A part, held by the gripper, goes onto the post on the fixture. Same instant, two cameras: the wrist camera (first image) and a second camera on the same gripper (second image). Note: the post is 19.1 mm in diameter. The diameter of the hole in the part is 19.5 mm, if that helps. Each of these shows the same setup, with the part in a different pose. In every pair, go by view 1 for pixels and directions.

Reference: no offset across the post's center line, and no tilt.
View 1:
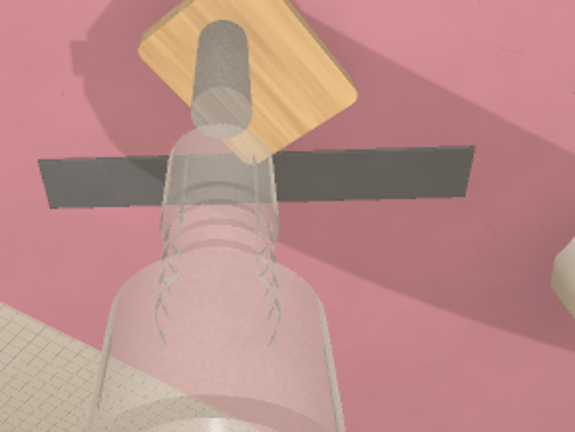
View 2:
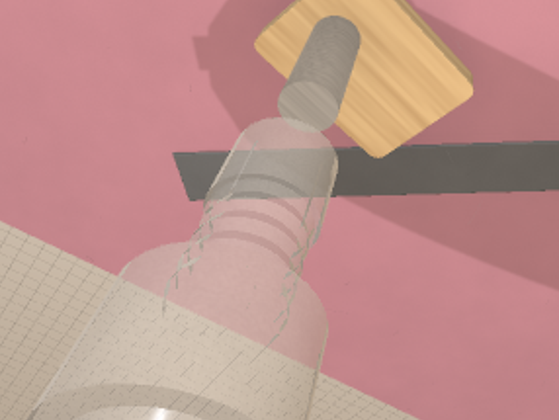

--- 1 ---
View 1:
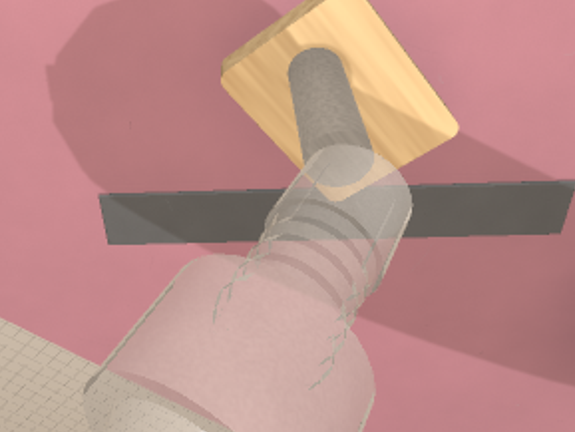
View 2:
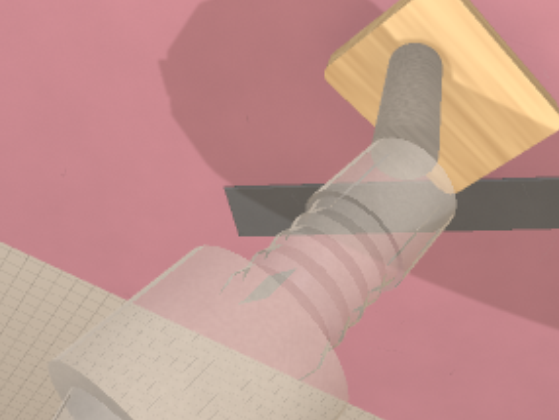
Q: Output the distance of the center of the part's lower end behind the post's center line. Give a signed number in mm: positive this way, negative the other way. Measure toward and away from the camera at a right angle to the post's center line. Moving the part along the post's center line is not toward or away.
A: 0.7
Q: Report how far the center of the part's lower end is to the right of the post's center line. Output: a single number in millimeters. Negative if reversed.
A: 2.0
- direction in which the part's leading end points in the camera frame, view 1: [0.51, -0.44, 0.74]

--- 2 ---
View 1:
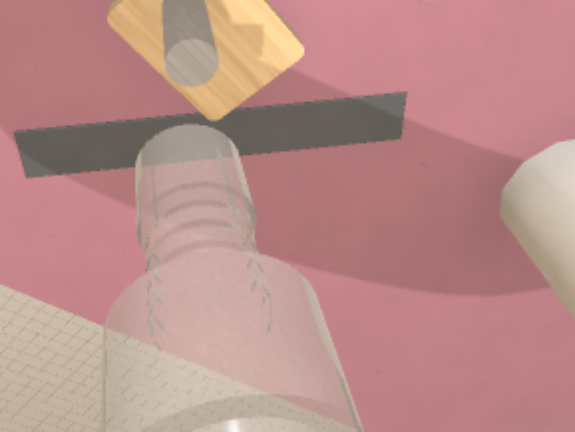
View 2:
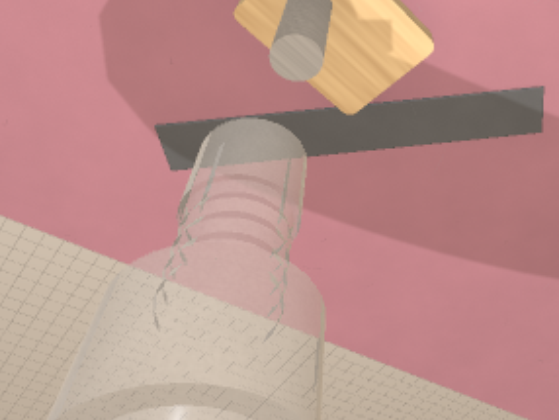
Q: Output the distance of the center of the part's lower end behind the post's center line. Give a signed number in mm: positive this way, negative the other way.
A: 0.5
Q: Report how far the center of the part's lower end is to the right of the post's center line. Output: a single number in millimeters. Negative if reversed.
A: -5.0
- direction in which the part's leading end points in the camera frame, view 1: [-0.13, -0.50, 0.86]

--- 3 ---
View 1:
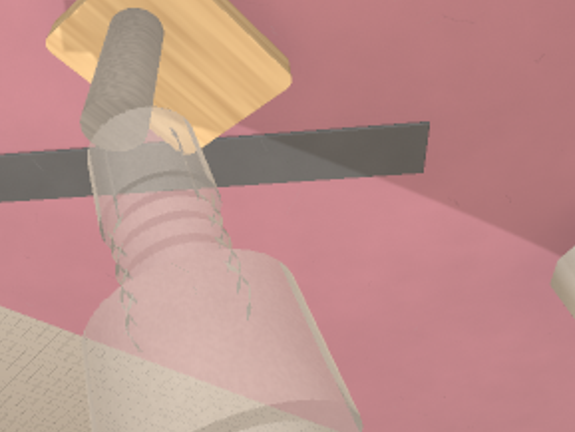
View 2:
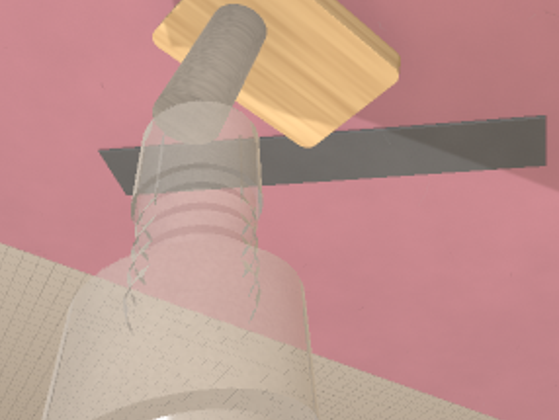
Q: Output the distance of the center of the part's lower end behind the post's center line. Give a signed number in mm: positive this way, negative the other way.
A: -4.8
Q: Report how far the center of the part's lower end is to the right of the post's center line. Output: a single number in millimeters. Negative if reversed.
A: 8.6
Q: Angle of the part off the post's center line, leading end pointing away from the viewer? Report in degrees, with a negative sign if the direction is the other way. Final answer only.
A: 4
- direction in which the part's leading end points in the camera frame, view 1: [-0.28, -0.57, 0.77]

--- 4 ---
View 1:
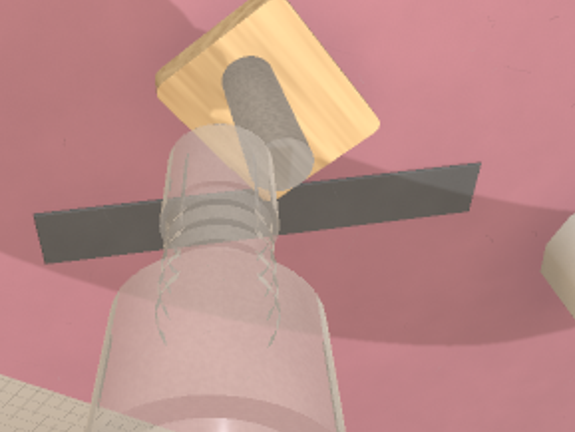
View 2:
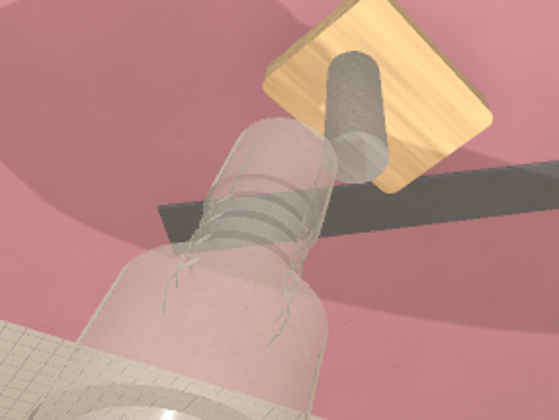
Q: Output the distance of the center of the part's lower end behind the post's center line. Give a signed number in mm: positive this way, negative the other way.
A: -10.8
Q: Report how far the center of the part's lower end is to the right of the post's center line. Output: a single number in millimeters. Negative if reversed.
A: -16.3
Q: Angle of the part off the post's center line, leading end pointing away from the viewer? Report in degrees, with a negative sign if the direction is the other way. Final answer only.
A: 3
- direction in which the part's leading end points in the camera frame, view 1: [0.02, -0.50, 0.86]

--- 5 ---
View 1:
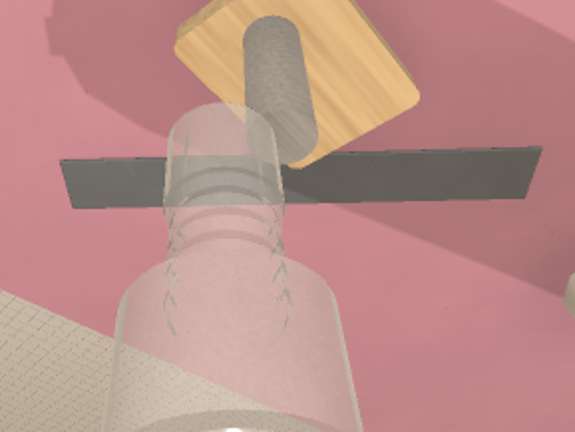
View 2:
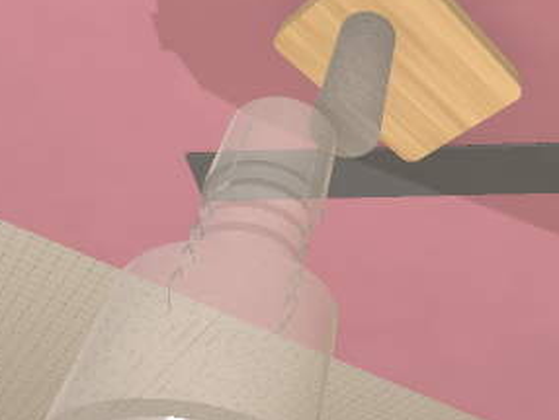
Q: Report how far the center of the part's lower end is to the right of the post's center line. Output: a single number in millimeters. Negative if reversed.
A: -16.0
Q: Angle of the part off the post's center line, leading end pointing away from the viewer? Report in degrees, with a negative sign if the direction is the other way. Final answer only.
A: 0
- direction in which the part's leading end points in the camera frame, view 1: [-0.01, -0.58, 0.81]
